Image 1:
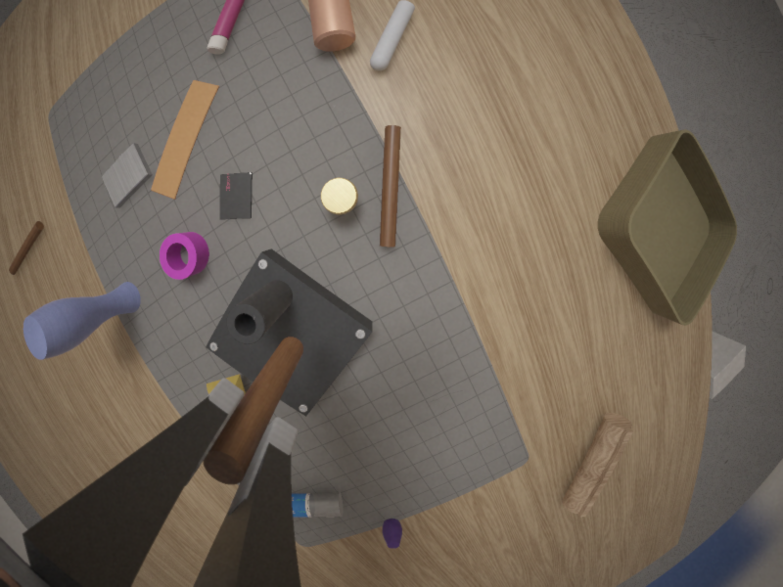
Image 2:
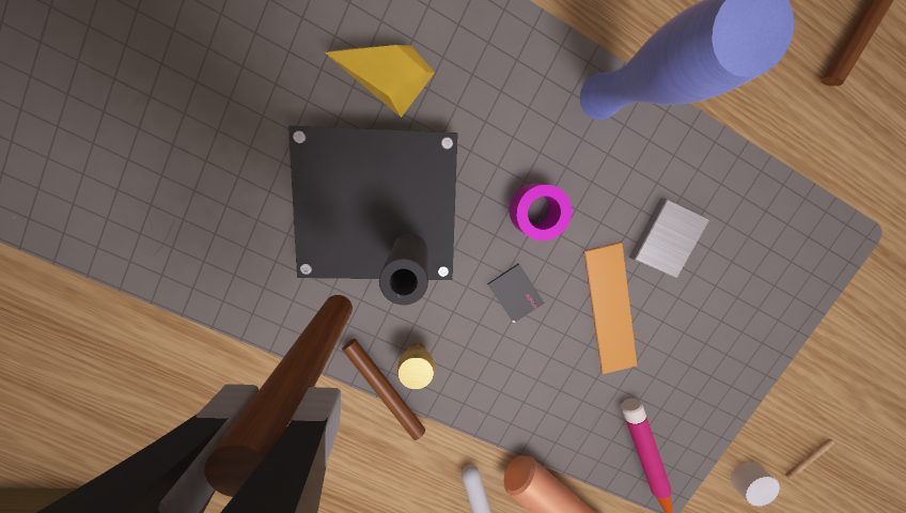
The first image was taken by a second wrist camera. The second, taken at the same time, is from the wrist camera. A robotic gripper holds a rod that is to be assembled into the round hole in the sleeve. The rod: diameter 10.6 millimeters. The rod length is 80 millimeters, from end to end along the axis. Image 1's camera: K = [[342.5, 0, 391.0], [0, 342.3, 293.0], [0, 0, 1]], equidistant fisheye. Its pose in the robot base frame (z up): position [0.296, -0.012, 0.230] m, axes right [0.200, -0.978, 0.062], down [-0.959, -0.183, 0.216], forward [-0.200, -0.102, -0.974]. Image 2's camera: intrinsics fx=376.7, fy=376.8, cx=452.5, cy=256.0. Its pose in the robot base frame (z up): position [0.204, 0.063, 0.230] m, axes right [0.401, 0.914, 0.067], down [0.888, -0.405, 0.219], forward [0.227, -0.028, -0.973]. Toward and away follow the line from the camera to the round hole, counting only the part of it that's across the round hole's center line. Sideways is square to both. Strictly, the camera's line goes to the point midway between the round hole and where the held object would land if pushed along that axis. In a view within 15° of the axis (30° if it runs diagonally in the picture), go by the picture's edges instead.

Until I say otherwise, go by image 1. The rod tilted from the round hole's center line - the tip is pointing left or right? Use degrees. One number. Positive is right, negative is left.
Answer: 0.4
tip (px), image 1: (291, 348)
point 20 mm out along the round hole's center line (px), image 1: (229, 339)
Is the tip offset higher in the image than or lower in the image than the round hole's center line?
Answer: lower
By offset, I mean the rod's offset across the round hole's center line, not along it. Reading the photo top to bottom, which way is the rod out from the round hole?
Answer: Toward the bottom
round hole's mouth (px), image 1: (245, 324)
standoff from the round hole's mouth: 8.3 mm
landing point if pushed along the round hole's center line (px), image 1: (295, 341)
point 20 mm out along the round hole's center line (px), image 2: (400, 298)
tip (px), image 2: (338, 308)
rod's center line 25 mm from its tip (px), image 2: (320, 336)
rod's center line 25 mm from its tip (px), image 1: (277, 372)
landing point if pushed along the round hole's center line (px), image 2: (343, 300)
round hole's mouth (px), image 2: (403, 282)
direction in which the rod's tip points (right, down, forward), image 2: [-0.08, -0.22, 0.97]
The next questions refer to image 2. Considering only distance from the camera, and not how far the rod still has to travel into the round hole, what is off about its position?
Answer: It is too far from the camera
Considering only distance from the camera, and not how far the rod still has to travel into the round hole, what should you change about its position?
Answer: Move it closer to the camera
